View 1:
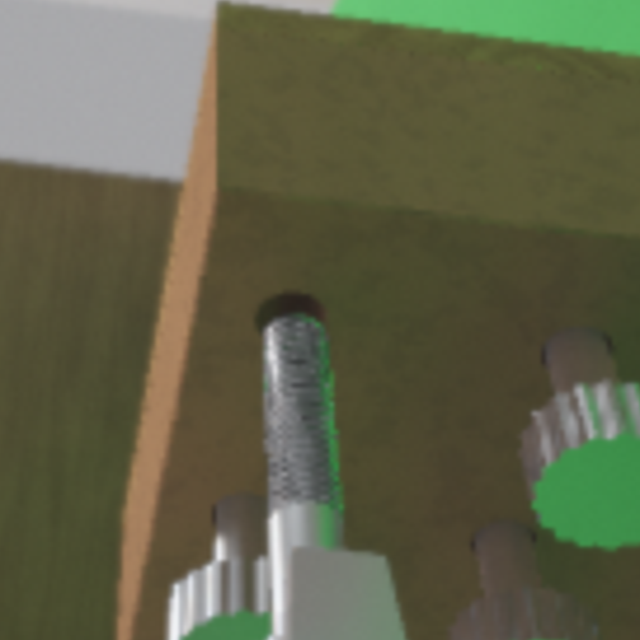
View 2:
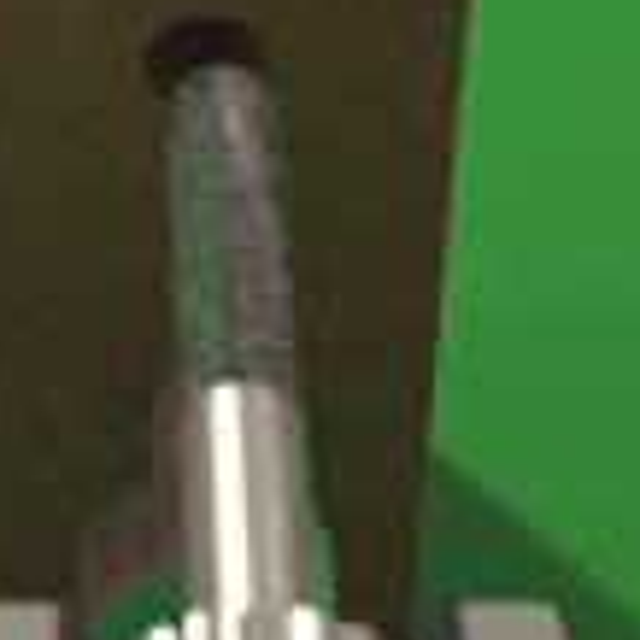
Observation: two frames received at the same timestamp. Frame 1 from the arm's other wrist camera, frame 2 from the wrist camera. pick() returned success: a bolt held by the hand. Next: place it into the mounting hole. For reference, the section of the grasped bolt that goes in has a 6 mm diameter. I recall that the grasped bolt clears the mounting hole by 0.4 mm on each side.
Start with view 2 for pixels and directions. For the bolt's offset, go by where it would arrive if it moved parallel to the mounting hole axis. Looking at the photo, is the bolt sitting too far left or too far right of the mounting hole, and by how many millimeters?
Too far right, 0.8 mm
